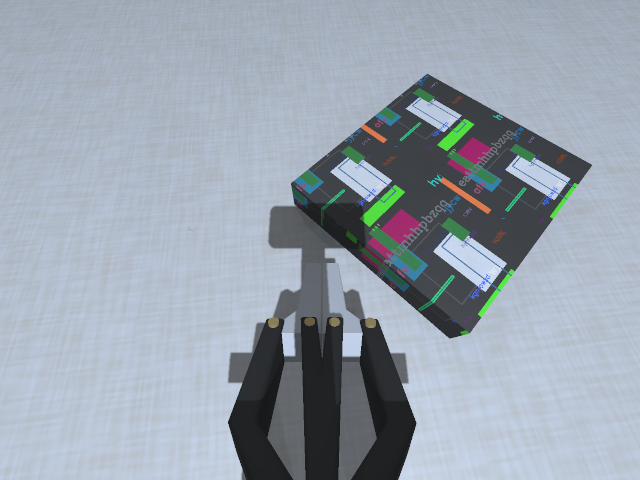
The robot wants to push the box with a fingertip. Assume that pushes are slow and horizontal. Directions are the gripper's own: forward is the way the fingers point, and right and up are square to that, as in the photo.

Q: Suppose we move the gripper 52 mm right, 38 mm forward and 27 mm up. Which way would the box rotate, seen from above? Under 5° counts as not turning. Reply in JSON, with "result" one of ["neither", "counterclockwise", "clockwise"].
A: {"result": "neither"}

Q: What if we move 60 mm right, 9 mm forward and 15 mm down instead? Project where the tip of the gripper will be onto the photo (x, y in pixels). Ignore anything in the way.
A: [416, 285]

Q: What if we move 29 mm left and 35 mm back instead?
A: [261, 319]

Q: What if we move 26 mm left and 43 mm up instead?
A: [270, 207]

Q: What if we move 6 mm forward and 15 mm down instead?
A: [322, 289]

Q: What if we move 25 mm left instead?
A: [279, 275]

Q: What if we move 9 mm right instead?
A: [336, 275]
